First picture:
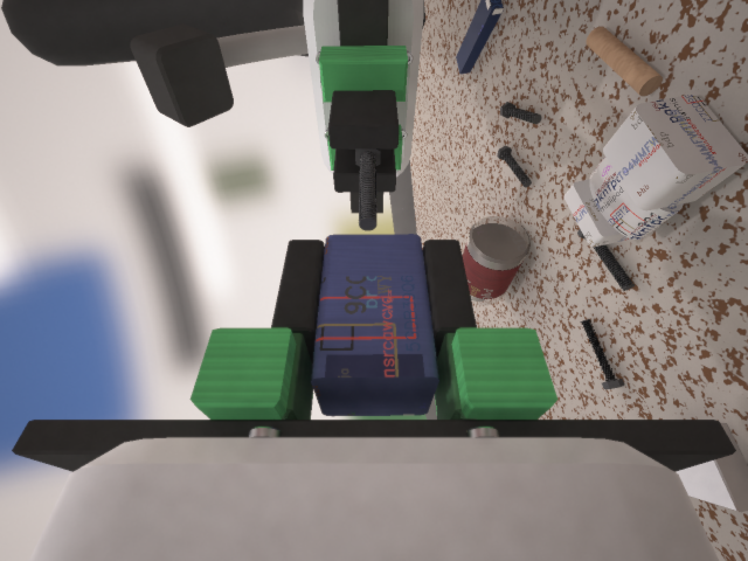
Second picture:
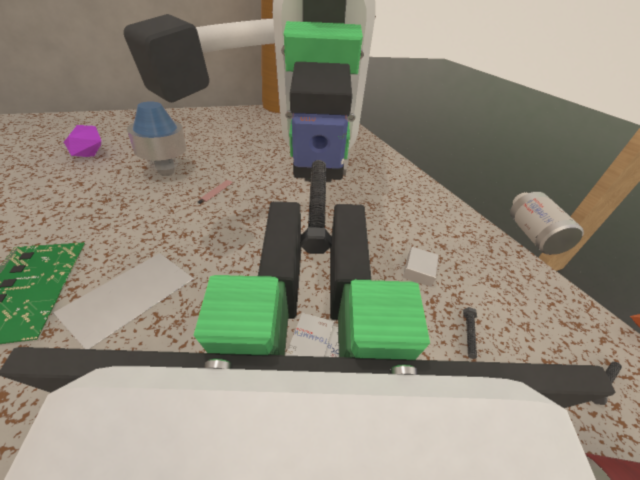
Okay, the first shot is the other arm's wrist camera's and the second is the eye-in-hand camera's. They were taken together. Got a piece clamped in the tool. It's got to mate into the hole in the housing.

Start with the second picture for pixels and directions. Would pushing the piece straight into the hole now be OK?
Yes. It's lined up and straight, so slide it straight in.
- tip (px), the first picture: [367, 224]
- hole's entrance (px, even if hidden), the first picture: [367, 259]
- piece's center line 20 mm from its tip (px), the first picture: [367, 185]
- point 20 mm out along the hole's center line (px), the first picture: [367, 212]
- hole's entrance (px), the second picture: [319, 144]
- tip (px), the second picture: [318, 165]
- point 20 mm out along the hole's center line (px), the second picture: [318, 174]
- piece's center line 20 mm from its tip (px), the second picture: [317, 201]
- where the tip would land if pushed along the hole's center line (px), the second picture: [319, 144]
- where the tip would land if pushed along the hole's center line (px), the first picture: [367, 259]
